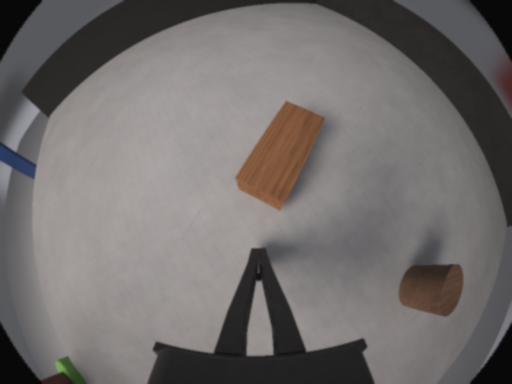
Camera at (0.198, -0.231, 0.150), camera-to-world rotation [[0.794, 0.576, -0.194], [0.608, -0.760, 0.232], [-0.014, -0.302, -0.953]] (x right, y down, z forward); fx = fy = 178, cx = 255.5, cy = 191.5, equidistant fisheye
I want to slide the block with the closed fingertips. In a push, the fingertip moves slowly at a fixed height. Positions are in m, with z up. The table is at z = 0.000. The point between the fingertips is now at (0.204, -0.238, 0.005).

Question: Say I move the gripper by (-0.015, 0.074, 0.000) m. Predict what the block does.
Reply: It slides, and turns counterclockwise by about 20° (seen from above).

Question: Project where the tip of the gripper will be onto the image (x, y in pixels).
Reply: (295, 177)

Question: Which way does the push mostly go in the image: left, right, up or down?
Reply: up

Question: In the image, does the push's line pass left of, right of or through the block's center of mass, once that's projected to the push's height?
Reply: Right of it
